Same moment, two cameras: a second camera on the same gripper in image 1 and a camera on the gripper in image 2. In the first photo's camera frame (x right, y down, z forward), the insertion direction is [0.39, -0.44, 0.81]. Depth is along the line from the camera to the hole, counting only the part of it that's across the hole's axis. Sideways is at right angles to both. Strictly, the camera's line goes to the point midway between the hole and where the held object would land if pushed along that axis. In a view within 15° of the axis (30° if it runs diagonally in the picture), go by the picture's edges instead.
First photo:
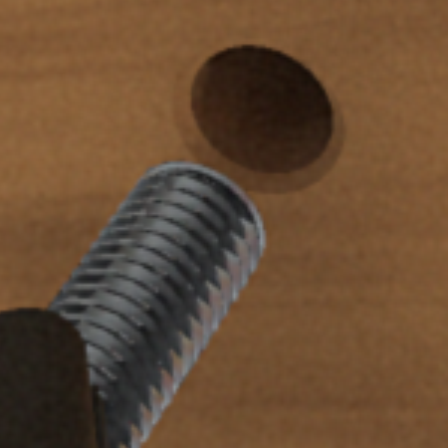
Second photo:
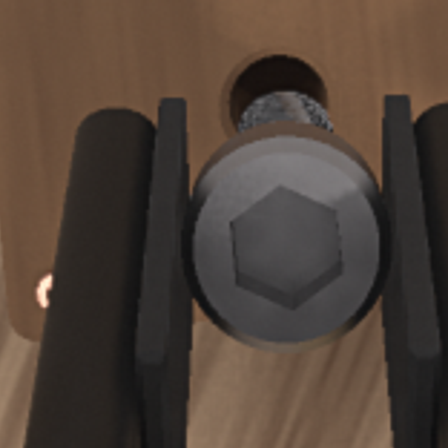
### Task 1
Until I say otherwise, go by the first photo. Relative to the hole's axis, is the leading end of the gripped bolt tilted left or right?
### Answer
Right
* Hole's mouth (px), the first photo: (256, 117)
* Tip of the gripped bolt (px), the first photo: (201, 216)
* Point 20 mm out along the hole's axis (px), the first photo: (169, 272)
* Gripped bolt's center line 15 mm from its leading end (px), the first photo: (109, 352)
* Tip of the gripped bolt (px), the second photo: (285, 139)
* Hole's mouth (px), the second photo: (279, 106)
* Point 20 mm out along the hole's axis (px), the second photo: (288, 157)
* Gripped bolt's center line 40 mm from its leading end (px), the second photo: (286, 227)
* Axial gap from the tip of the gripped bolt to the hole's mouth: 13.2 mm
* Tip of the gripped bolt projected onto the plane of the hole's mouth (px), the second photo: (279, 107)
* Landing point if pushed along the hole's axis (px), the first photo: (257, 117)
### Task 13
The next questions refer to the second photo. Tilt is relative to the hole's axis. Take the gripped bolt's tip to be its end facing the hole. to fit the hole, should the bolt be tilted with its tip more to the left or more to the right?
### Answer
left
